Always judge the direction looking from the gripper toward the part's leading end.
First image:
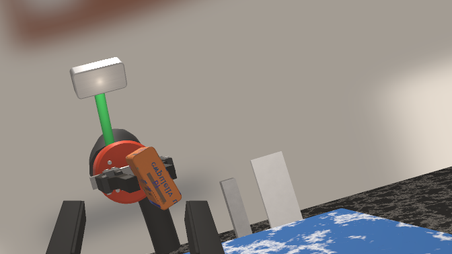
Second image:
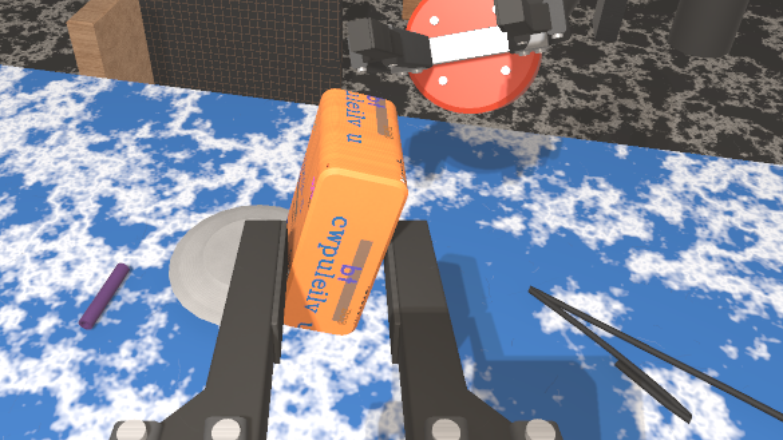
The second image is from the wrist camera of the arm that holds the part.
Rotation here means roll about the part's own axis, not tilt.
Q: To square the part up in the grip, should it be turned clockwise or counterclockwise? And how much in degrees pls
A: Counterclockwise, 15 degrees
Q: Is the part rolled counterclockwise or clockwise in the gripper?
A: Clockwise
